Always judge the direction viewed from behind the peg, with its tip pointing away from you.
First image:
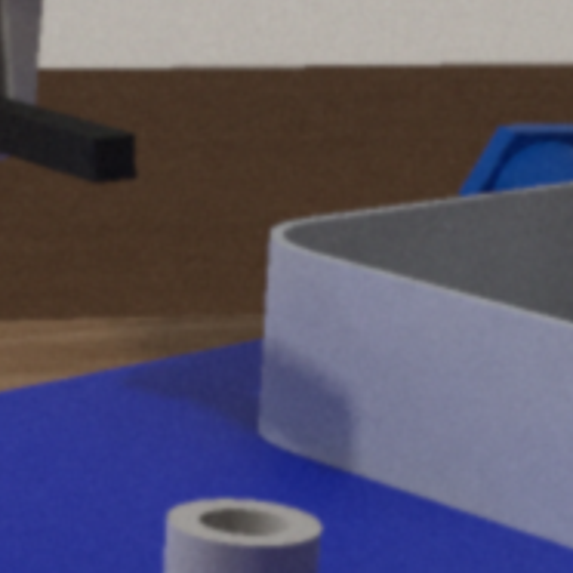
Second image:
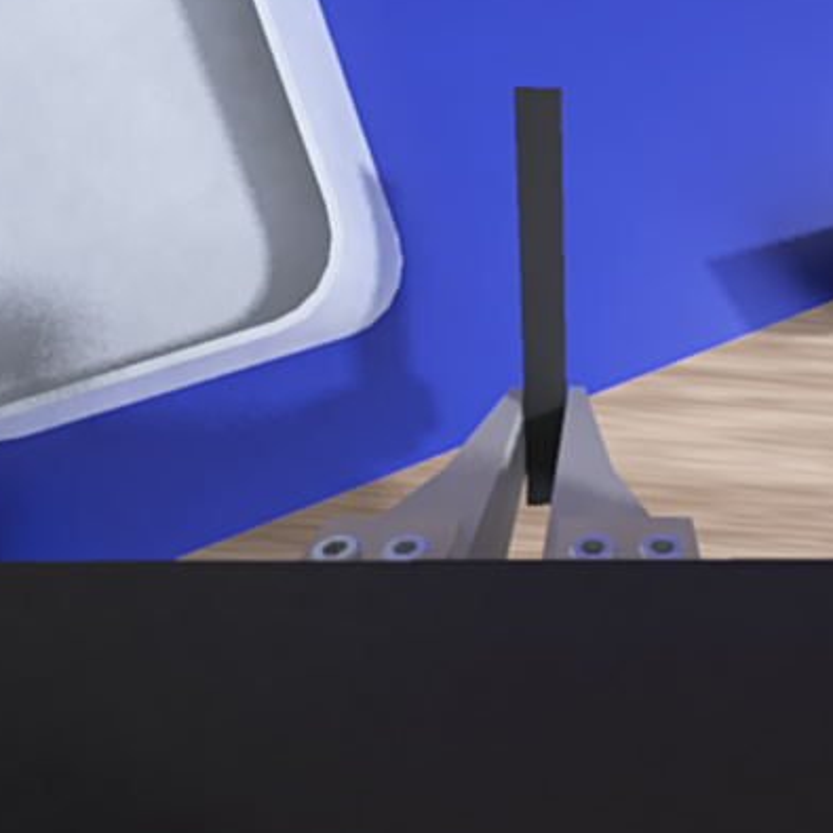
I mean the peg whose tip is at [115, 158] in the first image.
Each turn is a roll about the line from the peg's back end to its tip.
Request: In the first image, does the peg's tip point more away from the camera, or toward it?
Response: Toward
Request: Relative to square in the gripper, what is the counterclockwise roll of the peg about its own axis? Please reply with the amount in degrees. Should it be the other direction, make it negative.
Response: -4.3
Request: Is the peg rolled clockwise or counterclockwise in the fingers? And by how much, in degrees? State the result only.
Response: Clockwise, 4.3°
